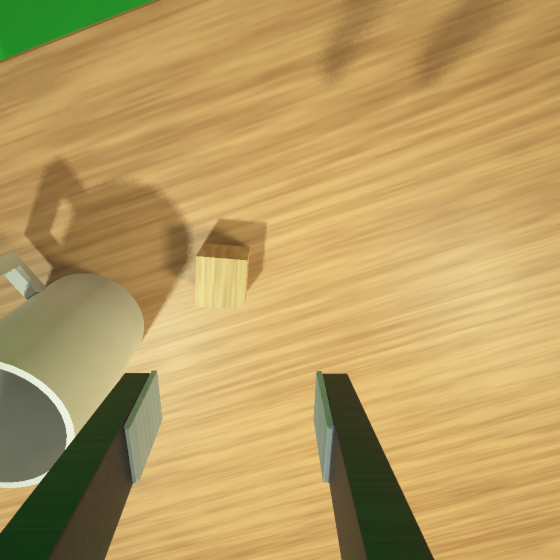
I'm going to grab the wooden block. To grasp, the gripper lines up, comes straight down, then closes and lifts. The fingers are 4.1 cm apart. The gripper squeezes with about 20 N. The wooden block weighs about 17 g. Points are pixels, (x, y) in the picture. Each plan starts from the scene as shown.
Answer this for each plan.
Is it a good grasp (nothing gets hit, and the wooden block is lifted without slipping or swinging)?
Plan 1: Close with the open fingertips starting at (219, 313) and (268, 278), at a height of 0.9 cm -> No
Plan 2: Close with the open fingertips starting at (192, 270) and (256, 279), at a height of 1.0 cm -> Yes
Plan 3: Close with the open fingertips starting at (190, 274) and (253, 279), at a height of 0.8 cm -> Yes
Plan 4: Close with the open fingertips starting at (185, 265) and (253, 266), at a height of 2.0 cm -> Yes
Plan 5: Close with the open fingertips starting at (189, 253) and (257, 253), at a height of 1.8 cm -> Yes
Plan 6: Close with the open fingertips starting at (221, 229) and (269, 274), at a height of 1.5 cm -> No
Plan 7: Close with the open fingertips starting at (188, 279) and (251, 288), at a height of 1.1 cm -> Yes
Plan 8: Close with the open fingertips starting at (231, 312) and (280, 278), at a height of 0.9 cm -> No
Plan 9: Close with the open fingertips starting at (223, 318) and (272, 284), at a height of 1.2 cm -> No
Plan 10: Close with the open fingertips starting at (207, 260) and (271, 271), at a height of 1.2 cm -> No
